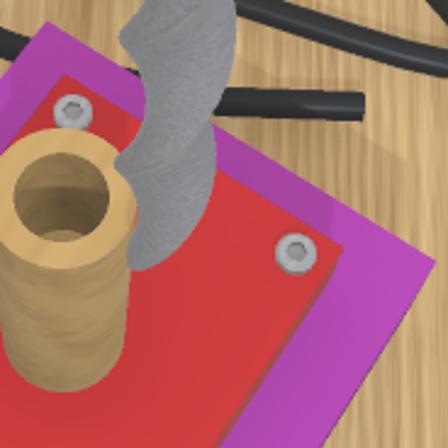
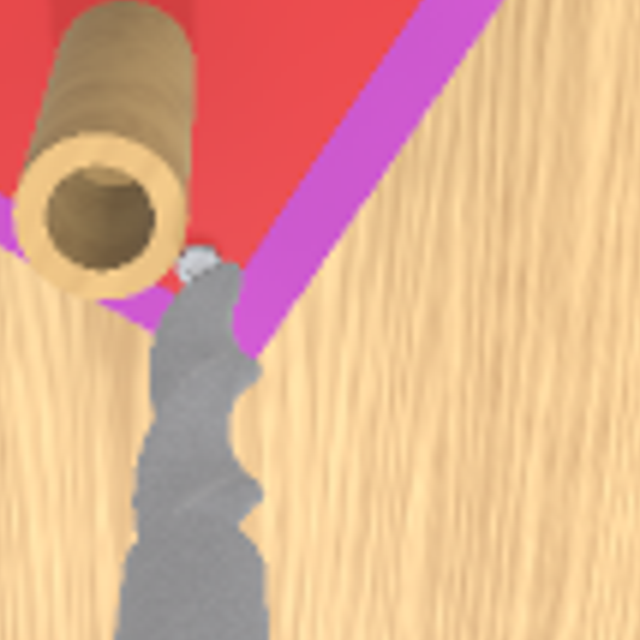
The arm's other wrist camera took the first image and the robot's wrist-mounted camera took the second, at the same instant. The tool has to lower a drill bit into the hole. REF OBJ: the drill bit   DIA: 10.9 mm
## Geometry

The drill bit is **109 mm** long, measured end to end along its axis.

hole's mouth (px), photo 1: [61, 196]
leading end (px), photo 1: [157, 233]
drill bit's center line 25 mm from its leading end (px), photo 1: [166, 138]
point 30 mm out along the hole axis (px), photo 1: [60, 93]
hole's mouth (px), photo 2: [100, 219]
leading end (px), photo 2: [208, 305]
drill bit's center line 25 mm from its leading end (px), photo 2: [203, 397]
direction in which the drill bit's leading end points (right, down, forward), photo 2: [0.01, -0.45, 0.89]
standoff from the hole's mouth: 7.2 mm
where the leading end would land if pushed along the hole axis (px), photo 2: [209, 279]
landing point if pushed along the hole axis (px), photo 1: [154, 254]

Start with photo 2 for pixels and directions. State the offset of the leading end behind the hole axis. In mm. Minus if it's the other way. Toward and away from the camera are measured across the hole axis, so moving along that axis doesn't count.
5.5

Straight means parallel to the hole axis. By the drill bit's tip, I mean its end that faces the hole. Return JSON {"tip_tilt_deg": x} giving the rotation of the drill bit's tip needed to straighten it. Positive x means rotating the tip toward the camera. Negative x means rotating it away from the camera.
{"tip_tilt_deg": 3}
